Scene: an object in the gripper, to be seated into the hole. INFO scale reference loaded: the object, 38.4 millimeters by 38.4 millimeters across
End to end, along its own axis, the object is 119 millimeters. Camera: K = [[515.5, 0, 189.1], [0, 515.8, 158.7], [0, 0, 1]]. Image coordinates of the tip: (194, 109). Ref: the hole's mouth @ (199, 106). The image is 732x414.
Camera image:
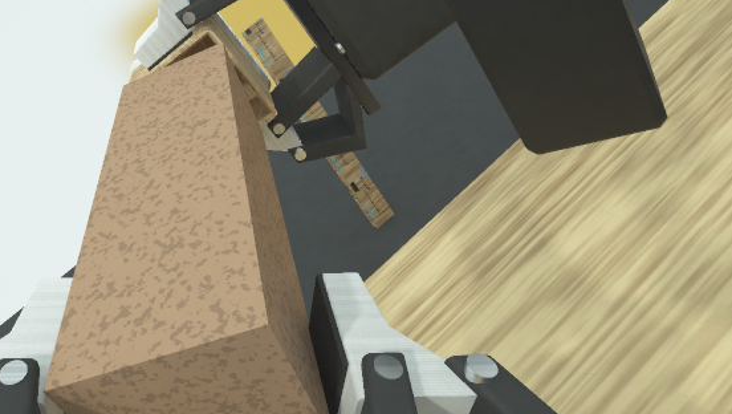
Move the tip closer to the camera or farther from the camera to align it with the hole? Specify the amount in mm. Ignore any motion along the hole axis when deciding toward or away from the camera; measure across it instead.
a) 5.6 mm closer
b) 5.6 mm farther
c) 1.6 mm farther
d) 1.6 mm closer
c

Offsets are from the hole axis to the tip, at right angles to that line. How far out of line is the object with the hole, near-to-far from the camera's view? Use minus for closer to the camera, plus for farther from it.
-1.6 mm

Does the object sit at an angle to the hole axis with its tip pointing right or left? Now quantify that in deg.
1° left

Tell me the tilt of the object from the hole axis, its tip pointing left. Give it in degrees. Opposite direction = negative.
1

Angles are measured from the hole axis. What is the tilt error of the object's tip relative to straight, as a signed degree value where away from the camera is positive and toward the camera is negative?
-4°

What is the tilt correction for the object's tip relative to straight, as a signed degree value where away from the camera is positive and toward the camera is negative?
+4°

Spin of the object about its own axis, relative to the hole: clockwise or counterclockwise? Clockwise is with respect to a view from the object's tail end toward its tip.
Clockwise

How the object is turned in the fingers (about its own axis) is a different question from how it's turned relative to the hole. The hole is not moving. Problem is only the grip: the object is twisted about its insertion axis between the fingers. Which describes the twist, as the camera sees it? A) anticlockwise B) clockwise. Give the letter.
A

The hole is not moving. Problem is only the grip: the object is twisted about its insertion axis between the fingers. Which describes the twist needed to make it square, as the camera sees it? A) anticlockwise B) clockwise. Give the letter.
B

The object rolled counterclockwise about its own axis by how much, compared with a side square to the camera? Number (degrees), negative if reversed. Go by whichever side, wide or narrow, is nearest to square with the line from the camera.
23
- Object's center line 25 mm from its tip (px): (195, 144)
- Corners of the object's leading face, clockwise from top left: (123, 85), (222, 41), (262, 131), (170, 167)
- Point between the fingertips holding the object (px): (198, 310)
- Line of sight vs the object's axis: 27°
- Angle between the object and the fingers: 0°
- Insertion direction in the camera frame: [0.02, -0.48, 0.88]
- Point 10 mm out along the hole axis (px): (199, 117)
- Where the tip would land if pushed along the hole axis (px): (194, 102)
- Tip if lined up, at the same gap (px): (199, 113)
